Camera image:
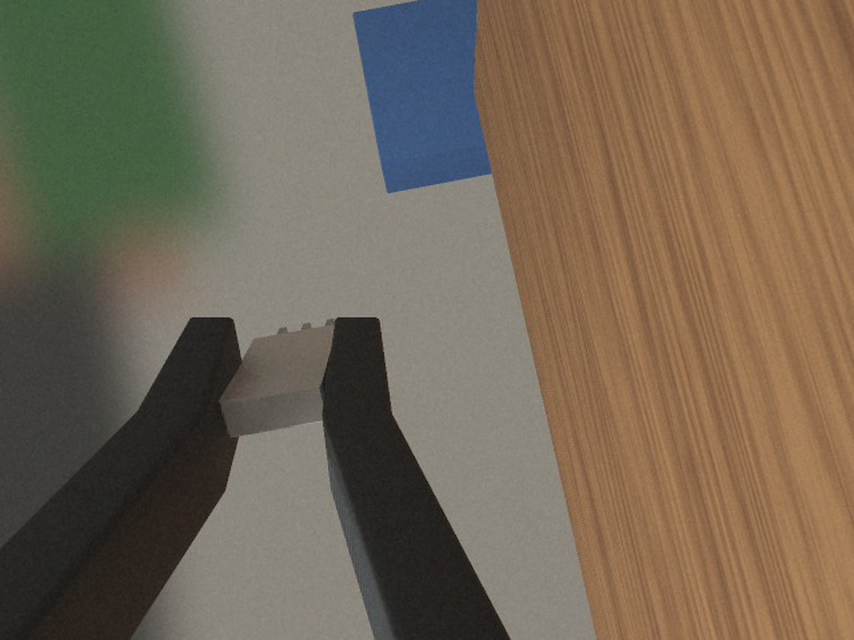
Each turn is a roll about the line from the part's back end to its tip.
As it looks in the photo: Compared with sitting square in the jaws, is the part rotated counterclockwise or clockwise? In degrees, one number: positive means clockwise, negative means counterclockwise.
-10.2
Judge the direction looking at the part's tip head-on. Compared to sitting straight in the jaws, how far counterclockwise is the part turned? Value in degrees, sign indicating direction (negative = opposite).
-10.2
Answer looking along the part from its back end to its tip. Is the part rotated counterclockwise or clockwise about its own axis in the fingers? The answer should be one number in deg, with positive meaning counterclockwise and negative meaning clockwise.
+10.2
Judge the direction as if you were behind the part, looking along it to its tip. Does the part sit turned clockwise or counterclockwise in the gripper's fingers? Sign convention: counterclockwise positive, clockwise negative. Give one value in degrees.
+10.2
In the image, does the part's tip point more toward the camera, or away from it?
Away
